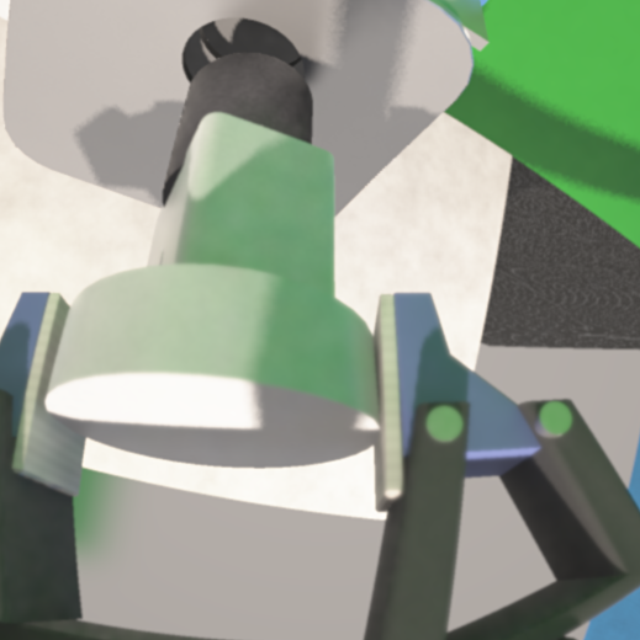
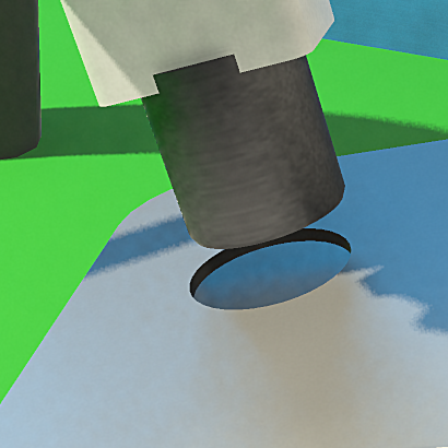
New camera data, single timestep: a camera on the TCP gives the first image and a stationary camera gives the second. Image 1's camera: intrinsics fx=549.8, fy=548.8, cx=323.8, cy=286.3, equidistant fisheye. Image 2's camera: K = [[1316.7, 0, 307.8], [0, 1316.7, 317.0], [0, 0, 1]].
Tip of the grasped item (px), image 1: (250, 100)
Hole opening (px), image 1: (241, 68)
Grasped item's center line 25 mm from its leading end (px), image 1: (238, 184)
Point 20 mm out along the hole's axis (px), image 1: (222, 129)
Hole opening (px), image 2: (269, 267)
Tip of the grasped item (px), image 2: (268, 214)
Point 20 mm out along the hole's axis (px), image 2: (239, 160)
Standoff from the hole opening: 7.8 mm
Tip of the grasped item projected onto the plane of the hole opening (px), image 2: (280, 255)
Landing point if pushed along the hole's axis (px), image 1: (256, 78)

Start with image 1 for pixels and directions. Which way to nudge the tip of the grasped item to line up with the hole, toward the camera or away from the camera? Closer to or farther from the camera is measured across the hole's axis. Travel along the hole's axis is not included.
Toward

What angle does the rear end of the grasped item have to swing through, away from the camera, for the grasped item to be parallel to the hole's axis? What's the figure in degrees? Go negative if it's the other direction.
3

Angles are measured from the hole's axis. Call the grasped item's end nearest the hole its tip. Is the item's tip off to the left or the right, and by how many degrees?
The left, 5°

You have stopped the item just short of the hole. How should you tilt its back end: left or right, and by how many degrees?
Left, 5°

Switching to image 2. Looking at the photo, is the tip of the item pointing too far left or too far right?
It's pointing too far right.

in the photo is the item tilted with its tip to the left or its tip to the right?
right

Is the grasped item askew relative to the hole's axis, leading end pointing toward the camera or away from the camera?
Toward

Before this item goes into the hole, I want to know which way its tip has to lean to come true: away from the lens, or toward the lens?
Away from the lens
